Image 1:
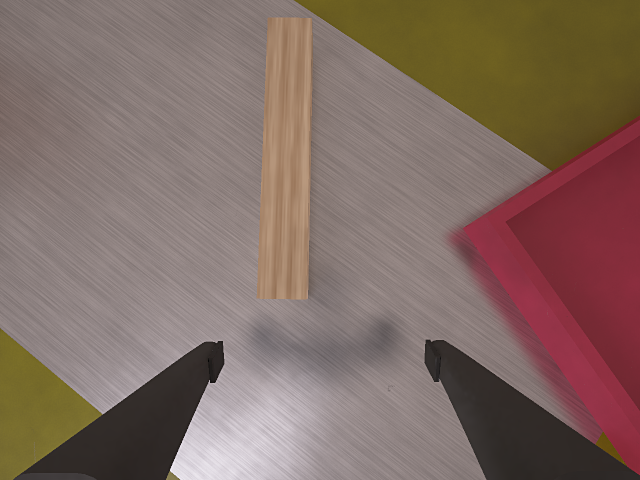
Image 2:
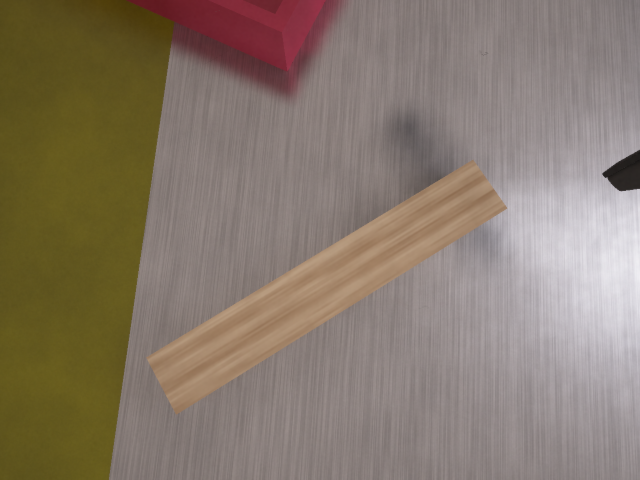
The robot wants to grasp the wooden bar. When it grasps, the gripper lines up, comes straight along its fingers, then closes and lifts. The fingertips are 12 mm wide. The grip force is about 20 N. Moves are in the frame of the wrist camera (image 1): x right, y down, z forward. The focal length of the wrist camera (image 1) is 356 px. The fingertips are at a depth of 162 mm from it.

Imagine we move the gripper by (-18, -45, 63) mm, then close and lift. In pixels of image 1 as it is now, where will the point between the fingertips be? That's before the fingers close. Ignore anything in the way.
(294, 248)

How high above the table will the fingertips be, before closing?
7 mm

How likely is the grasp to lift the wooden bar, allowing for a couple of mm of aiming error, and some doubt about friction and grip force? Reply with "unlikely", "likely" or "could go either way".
likely
